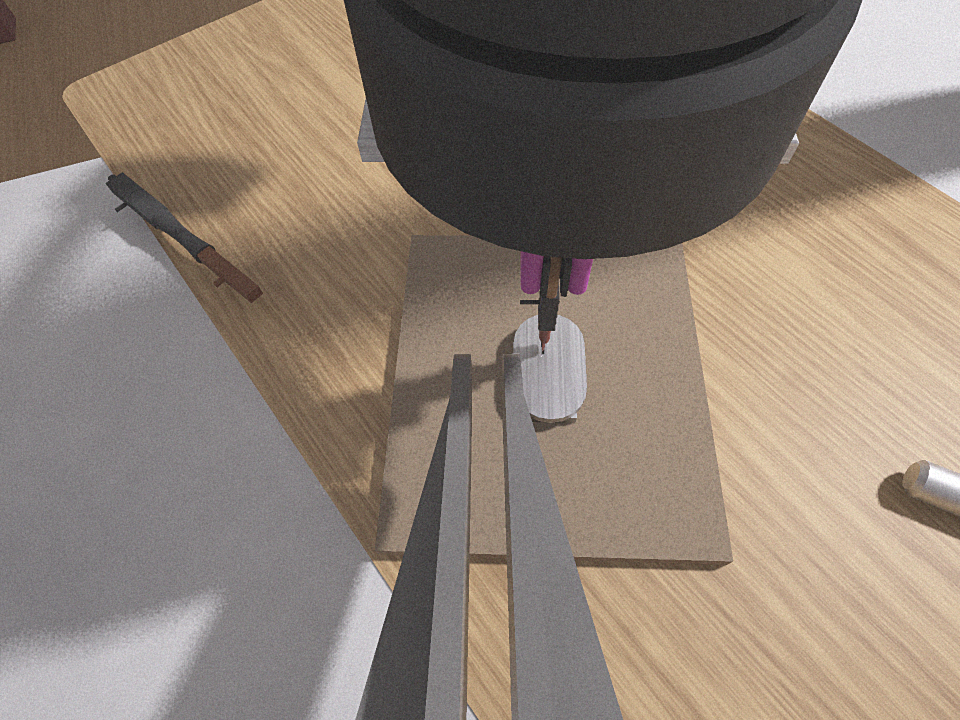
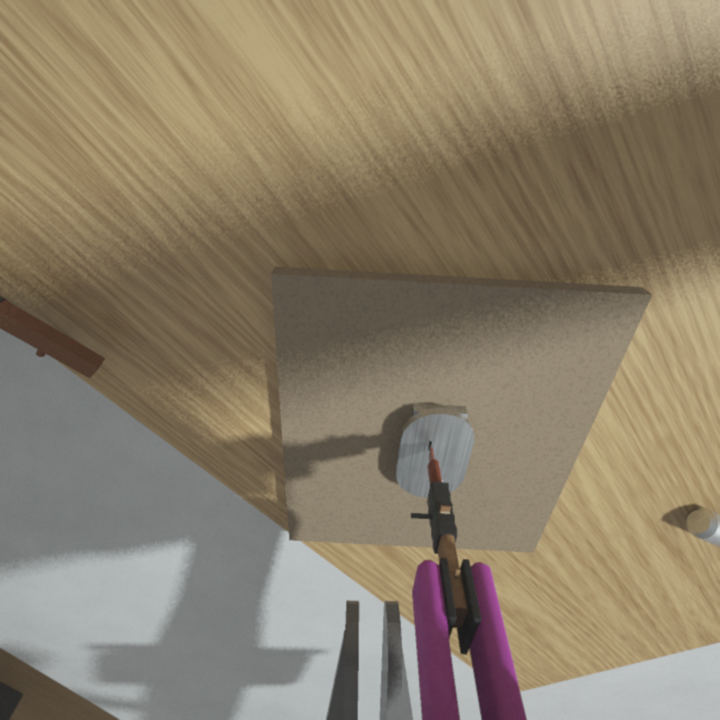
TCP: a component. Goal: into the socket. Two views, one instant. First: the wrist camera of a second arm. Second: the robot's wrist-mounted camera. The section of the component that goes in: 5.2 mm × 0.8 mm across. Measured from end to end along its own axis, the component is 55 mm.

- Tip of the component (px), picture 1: [543, 345]
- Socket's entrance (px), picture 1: [542, 348]
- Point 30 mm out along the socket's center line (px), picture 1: [548, 300]
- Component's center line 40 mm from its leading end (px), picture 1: [551, 277]
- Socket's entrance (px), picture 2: [430, 446]
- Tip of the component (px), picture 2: [430, 450]
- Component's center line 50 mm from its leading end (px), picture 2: [453, 596]
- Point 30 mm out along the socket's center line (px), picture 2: [441, 520]
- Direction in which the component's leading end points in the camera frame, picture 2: [0.02, -0.55, 0.83]
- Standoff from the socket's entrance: 2 mm
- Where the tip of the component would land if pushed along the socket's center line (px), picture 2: [430, 446]
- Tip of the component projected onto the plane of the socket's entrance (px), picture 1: [542, 348]
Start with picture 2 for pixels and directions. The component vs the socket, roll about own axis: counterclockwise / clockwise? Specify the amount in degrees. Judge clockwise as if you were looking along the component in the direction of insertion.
0°
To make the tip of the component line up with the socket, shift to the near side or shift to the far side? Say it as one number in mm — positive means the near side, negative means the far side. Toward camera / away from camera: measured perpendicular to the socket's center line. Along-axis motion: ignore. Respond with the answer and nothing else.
0
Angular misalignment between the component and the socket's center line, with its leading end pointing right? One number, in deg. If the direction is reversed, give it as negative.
0
